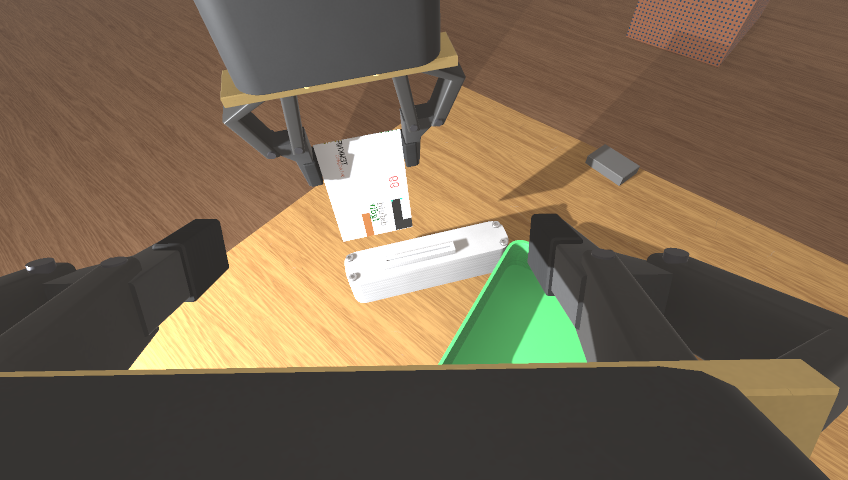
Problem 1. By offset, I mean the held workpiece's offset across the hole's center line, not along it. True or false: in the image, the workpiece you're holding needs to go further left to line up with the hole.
False
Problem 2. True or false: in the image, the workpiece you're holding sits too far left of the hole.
True
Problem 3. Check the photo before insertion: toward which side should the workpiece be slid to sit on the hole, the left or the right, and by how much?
The right, 29.2 mm
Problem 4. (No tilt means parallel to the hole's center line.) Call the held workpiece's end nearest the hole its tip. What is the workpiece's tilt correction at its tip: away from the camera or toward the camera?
The tip needs 7° away from the camera.
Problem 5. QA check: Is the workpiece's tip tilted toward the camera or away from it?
The tip is tilted 7° toward the camera.
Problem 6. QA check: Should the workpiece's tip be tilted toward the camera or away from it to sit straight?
The tip should be tilted 7° away from the camera.
